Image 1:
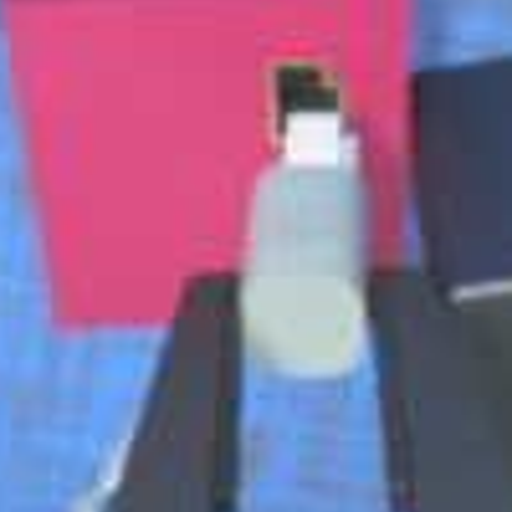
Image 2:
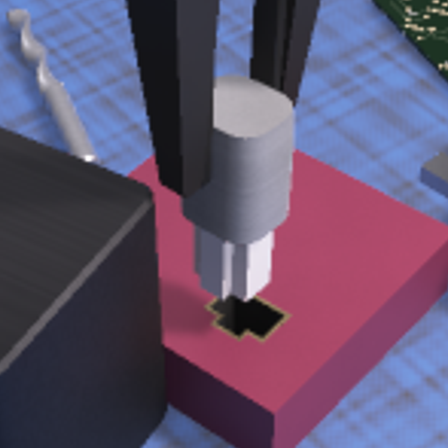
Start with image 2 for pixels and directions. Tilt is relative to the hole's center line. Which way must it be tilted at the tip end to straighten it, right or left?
right
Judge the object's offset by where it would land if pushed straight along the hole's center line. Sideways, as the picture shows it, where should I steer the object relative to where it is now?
Further right
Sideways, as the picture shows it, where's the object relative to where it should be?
Too far left
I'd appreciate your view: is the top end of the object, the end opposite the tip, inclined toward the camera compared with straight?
No
